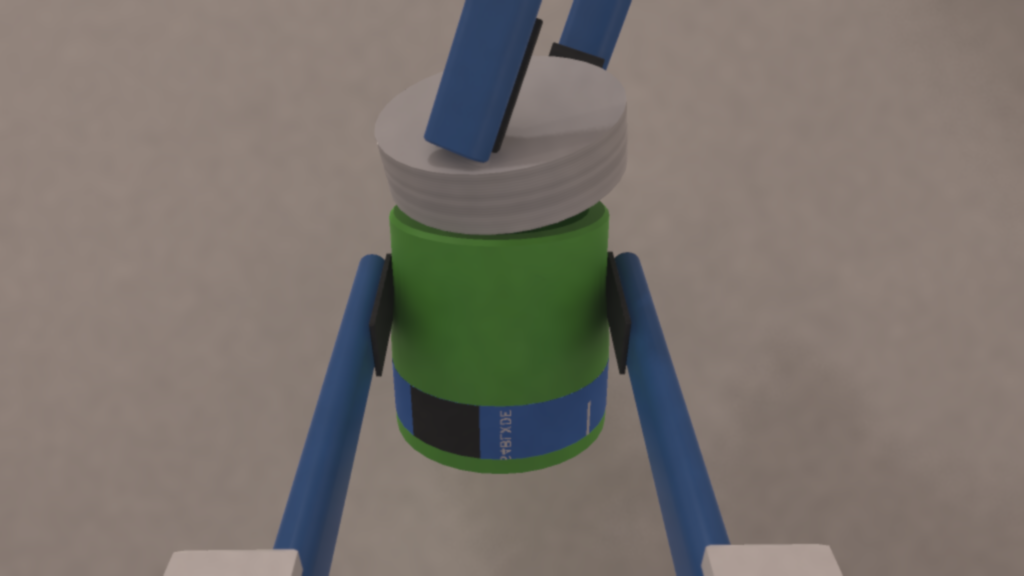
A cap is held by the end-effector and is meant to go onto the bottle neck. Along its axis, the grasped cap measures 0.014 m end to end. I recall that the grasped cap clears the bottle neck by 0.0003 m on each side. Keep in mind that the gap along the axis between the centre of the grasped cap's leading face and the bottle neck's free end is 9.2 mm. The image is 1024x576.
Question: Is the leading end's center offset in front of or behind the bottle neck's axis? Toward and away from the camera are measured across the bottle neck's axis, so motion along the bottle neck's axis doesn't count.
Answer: Behind
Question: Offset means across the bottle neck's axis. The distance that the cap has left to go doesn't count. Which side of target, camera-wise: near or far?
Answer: Far.
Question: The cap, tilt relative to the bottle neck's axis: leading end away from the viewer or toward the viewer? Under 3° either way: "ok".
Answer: Away
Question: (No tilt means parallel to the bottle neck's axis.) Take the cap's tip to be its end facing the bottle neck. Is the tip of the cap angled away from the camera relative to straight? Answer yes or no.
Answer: yes
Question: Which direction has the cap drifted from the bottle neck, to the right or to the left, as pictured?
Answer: It has drifted to the right.
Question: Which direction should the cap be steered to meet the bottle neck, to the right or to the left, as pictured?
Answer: It should be steered to the left.
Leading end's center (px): (507, 164)
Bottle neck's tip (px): (499, 206)
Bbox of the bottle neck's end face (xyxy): [393, 181, 604, 239]
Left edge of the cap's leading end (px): (390, 178)
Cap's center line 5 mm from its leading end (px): (504, 145)
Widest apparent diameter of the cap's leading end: 240 px
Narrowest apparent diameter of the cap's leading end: 121 px
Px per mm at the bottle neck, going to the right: 4.3
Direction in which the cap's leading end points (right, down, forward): [0.13, 0.76, 0.64]
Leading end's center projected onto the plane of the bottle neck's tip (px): (507, 204)
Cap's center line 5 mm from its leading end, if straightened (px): (507, 142)
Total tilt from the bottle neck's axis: 19°
